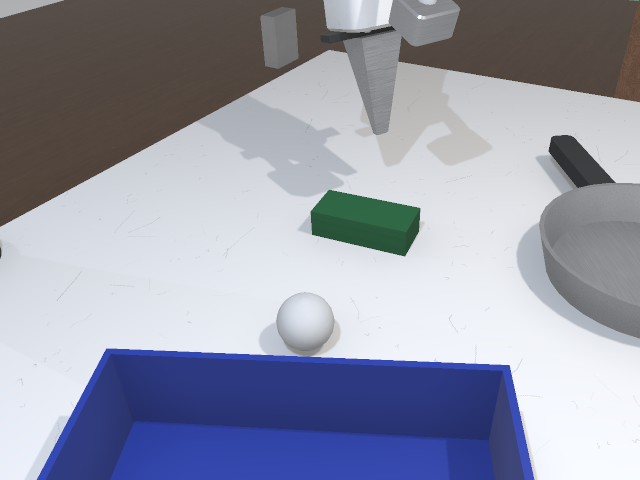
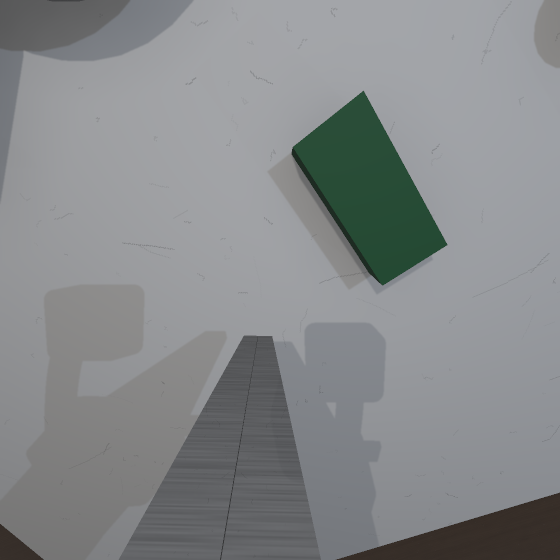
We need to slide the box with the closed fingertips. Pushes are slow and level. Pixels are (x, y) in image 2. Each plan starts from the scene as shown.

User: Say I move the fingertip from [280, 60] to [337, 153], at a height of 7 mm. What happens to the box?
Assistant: It slides along with almost no turn.

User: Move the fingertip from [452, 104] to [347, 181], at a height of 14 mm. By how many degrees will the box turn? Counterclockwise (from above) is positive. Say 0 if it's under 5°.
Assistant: 36

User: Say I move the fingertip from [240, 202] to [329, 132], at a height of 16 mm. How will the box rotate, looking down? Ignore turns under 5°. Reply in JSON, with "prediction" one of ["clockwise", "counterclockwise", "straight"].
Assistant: {"prediction": "clockwise"}

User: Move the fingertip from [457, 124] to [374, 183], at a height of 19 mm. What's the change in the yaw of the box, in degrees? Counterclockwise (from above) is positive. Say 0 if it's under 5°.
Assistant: 18

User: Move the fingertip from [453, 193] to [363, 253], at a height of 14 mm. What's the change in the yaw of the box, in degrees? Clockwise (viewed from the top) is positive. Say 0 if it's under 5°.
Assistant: 47

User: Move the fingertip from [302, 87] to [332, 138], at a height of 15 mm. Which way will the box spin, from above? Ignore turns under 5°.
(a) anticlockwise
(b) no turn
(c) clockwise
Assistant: b

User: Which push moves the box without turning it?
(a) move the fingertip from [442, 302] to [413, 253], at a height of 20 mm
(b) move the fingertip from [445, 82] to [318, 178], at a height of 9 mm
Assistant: (a)

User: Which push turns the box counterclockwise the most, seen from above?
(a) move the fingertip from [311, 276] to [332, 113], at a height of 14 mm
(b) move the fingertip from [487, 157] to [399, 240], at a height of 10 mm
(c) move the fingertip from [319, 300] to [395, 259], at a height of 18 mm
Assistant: (c)

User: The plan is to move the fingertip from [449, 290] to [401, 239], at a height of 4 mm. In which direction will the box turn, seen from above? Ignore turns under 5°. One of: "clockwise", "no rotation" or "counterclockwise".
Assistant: no rotation

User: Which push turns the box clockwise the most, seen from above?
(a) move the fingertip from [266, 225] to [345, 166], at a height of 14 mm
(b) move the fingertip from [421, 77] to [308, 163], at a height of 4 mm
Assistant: (a)
